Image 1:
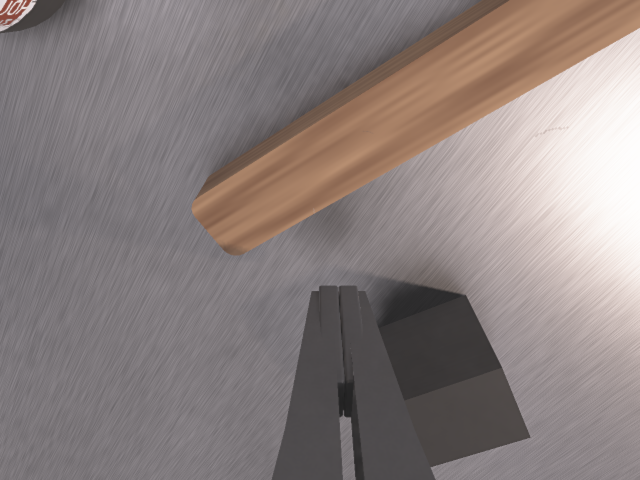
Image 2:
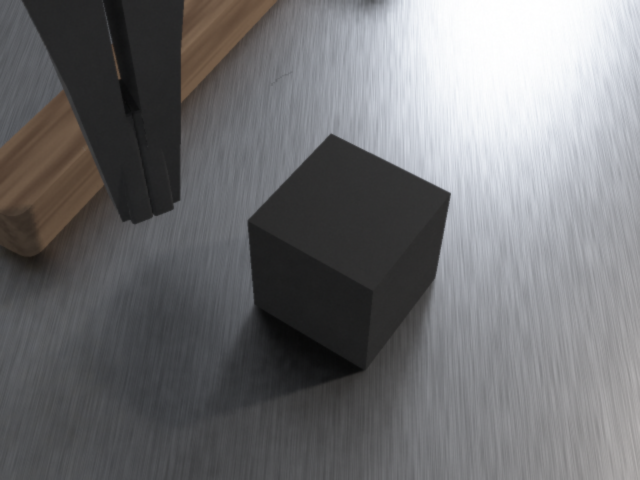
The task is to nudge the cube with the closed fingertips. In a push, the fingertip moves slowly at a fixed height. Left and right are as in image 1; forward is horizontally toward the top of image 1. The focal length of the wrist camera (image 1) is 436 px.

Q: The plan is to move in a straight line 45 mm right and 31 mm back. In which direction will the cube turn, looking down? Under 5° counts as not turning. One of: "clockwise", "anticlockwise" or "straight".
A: clockwise
